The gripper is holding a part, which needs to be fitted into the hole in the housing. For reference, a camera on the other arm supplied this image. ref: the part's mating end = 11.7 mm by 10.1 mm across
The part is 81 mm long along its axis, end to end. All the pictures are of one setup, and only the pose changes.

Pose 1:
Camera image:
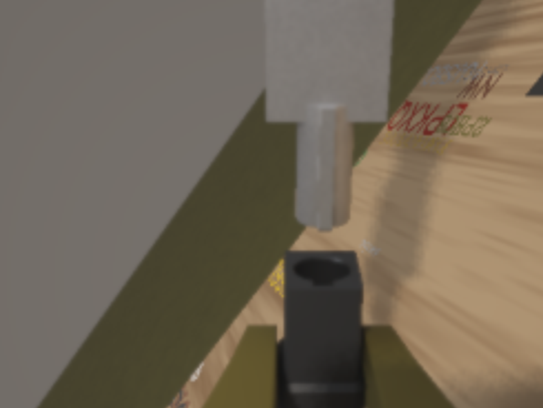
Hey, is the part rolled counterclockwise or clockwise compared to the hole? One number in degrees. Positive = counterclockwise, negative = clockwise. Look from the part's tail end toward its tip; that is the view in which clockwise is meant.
0

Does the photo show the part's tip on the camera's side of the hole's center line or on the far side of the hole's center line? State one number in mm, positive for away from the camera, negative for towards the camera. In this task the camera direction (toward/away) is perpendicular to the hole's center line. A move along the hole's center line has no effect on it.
0

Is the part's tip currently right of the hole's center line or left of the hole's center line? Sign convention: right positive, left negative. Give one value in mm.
0

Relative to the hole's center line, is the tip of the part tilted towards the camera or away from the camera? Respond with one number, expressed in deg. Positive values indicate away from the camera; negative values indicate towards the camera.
0

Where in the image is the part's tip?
[323, 218]

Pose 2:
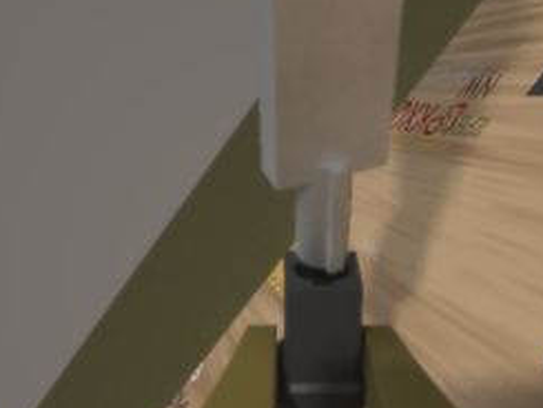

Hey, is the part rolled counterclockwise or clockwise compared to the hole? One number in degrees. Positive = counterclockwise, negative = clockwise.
21

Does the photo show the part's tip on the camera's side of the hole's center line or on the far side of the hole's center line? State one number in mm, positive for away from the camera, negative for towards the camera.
0

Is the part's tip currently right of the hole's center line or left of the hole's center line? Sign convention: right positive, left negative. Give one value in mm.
0

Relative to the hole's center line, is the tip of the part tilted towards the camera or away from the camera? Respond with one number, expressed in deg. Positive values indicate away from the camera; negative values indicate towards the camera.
16

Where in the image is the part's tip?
[322, 252]
